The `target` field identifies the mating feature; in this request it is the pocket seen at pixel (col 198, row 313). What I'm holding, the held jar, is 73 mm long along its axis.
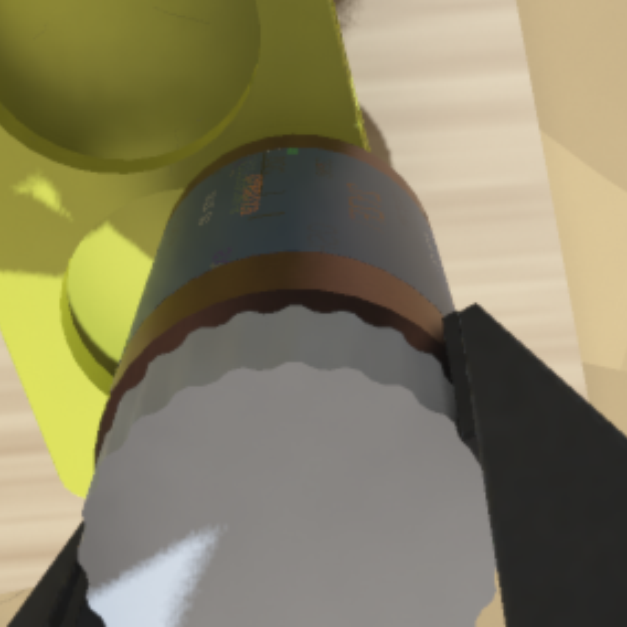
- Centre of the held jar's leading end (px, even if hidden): (299, 260)
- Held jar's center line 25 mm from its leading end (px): (297, 330)
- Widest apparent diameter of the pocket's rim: 275 px
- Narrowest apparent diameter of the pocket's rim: 237 px
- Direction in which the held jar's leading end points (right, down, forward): [-0.04, -0.27, 0.96]
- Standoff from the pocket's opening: 2.6 mm
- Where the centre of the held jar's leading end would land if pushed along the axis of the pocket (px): (299, 253)

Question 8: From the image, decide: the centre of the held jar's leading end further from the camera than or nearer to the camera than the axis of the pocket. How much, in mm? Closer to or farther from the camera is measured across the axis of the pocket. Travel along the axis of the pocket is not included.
13.4 mm nearer

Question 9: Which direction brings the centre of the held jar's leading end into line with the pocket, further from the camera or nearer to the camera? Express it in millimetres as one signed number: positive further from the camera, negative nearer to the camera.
13.4

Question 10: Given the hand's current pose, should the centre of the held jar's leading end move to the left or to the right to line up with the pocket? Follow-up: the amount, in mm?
16.4 mm left

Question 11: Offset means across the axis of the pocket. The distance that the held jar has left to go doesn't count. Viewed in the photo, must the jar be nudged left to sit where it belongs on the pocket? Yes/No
Yes

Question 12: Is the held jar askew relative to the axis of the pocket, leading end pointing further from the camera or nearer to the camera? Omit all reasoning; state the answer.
Further

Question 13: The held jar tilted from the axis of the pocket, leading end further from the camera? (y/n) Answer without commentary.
Yes

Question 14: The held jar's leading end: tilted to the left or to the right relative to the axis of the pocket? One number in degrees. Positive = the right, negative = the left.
1
